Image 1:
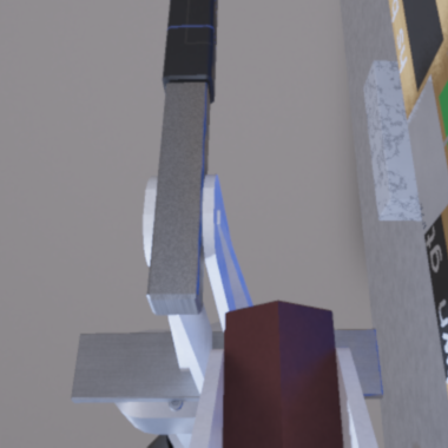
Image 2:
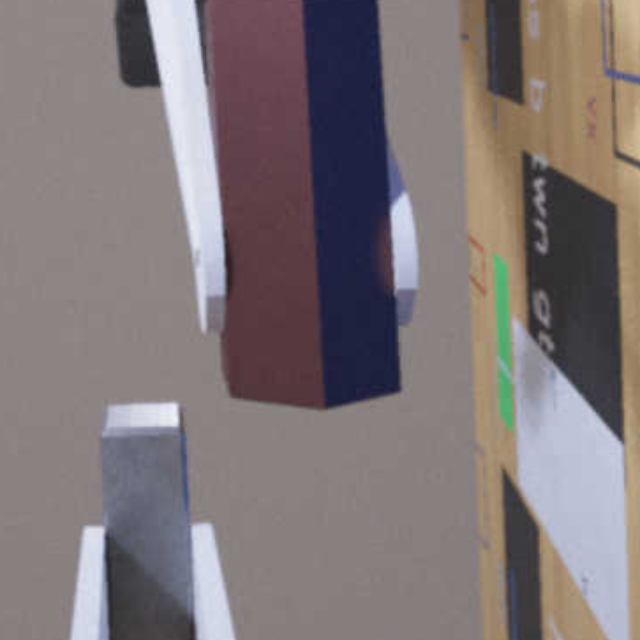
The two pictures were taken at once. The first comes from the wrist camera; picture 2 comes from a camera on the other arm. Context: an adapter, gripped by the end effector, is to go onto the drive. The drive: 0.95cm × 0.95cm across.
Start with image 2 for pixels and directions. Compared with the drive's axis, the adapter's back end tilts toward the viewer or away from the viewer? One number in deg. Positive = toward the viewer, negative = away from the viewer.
0
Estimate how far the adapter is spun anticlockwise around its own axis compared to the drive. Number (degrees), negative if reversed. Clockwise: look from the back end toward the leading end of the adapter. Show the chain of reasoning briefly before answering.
Across its leading end, its midline runs from x=225, y=385 to x=389, y=379
Matched to the drive, that would run from x=225, y=384 to x=390, y=380
So it's rolled about 1° anticlockwise
Answer: +1
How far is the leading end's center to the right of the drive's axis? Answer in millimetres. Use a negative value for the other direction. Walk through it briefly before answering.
Leading end at x=307, y=382, drive at x=142, y=415
Gap along the axis ≈ 2.9 mm
Pushed straight on, it lands at x=308, y=408
Its miss has a component of 166.5 px to the right
Scale that way ≈ 8.73 px/mm
Offset = 166.5 / 8.73 = 19.1 mm
Answer: +19.1
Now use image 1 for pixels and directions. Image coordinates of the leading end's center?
x=278, y=321
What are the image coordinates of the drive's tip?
x=174, y=307
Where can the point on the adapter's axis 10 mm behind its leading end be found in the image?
x=280, y=381
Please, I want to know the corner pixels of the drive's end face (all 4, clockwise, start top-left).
x=150, y=299, x=194, y=299, x=198, y=314, x=156, y=315
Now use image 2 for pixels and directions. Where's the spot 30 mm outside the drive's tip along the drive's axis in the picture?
x=131, y=153
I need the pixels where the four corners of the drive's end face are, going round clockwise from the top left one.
x=109, y=405, x=176, y=403, x=178, y=425, x=106, y=427
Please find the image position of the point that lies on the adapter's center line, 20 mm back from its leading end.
x=298, y=207
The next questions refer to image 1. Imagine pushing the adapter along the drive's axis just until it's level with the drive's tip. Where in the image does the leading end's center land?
x=278, y=304
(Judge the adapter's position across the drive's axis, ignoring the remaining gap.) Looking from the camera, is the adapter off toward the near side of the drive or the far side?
Near side
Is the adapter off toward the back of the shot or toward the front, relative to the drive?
Toward the front
